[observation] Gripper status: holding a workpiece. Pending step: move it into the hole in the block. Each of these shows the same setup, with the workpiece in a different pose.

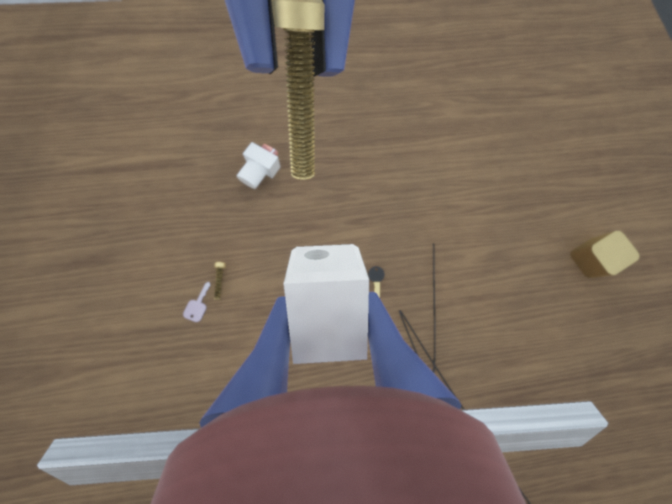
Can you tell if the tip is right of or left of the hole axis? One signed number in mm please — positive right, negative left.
-3.0

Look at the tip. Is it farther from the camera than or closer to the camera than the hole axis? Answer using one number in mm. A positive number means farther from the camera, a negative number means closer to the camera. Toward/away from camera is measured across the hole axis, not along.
5.4

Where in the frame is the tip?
(302, 174)

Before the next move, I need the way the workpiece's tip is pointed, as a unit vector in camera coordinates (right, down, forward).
[-0.05, 0.77, 0.64]

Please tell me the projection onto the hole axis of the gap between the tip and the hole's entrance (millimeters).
26.8 mm

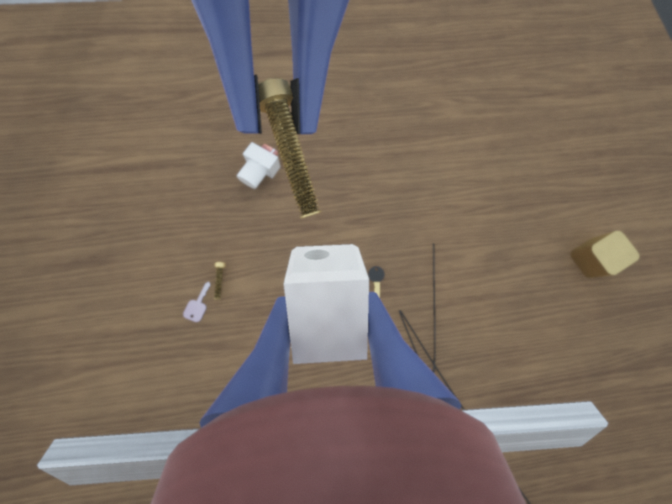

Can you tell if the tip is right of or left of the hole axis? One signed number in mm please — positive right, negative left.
-1.2

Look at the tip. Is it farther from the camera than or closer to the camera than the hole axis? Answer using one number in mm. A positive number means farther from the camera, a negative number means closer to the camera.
3.9

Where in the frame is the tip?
(310, 215)

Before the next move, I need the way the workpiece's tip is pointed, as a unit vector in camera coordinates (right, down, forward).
[0.29, 0.95, 0.13]

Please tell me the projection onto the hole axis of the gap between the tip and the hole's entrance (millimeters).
13.3 mm

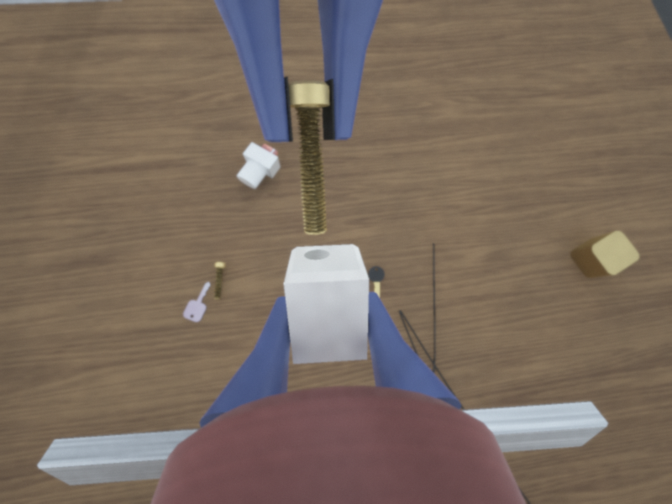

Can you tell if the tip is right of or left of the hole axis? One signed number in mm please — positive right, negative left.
0.0

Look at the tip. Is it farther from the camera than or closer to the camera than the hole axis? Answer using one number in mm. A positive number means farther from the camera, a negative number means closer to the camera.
0.0

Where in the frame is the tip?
(315, 231)

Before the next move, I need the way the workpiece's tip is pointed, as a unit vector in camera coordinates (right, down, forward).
[0.03, 0.92, 0.39]

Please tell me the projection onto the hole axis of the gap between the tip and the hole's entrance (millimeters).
8.7 mm

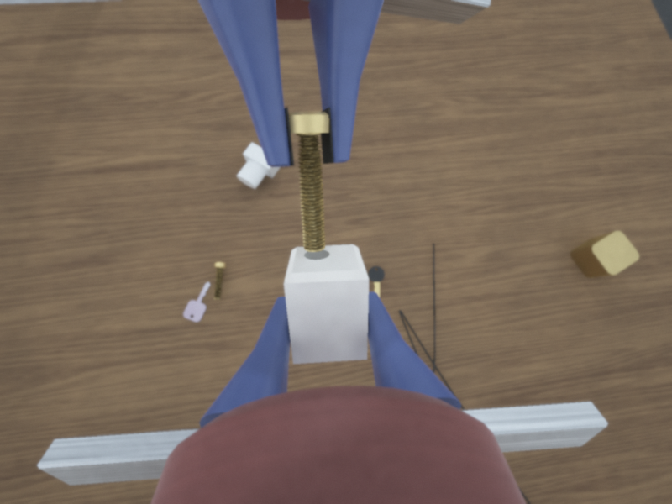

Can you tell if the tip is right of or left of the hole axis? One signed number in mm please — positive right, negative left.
-0.7

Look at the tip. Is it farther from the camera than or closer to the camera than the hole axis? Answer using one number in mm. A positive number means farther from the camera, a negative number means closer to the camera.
2.1

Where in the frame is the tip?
(314, 248)

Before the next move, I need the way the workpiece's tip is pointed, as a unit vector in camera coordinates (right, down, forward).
[0.02, 0.92, 0.40]

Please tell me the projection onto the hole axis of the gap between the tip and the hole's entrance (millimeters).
1.6 mm

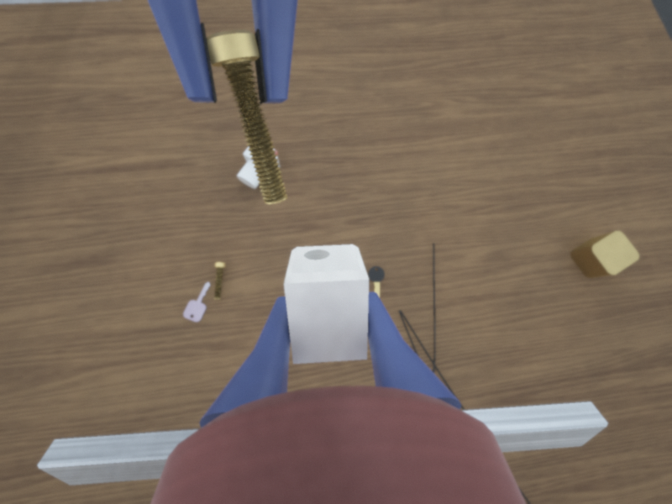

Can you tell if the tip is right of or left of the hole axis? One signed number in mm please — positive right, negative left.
-12.2

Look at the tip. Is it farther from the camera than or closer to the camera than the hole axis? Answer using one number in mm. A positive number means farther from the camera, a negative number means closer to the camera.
2.4

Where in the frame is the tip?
(276, 200)

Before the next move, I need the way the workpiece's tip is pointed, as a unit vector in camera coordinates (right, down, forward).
[0.16, 0.85, 0.50]

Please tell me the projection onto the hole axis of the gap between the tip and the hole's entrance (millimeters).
19.7 mm

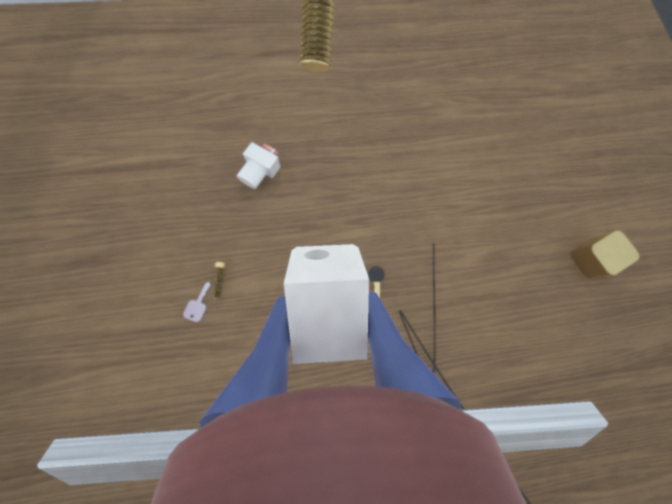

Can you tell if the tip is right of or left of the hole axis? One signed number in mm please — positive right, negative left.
2.5

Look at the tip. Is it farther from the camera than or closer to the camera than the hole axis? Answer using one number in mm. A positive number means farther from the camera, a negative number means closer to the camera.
-6.1

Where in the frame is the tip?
(315, 67)

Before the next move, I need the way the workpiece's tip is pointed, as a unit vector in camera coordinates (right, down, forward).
[-0.09, 0.94, 0.32]

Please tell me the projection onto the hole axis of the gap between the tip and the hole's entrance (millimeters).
54.9 mm

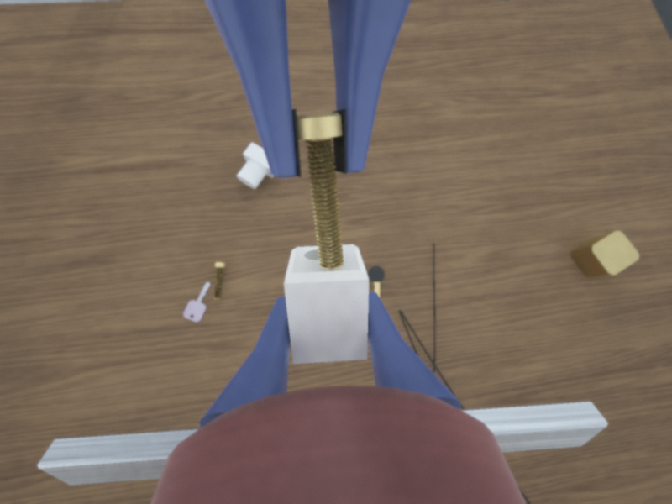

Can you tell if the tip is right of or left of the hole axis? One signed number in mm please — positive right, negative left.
4.9

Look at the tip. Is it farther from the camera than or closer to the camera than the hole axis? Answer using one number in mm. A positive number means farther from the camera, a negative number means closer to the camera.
-9.8

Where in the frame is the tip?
(331, 264)

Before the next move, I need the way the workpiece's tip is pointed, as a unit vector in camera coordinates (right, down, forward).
[0.09, 0.90, 0.42]

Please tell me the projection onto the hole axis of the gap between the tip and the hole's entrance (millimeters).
0.4 mm
